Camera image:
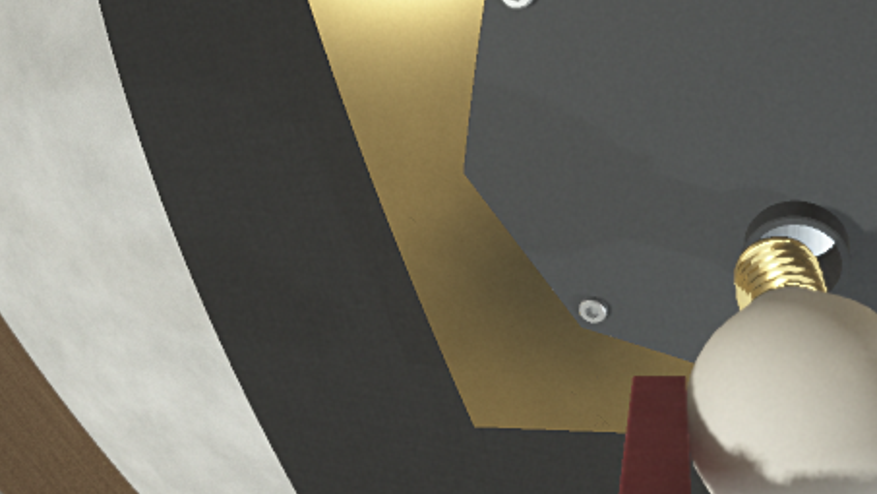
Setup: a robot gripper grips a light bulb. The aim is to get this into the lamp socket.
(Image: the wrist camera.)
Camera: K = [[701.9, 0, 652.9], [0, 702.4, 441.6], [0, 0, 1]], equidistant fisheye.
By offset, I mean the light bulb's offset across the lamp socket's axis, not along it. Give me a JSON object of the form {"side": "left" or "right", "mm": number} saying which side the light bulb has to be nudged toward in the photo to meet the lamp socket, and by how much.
{"side": "right", "mm": 3.9}

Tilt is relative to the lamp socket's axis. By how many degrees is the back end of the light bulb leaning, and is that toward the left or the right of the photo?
11°, toward the right.

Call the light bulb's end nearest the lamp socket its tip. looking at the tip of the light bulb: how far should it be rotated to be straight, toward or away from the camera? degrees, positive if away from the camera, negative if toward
+2°

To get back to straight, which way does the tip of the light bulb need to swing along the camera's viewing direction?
Away from the camera

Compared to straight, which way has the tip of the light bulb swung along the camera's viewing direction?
Toward the camera
